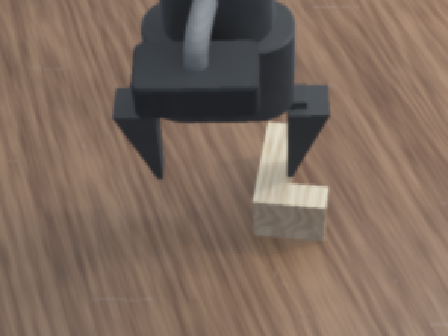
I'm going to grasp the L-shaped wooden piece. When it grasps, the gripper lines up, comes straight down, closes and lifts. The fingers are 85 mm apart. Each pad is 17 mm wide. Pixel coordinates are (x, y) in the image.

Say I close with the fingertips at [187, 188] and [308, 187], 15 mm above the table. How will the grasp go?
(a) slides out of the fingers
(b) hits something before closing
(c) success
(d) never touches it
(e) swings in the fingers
c
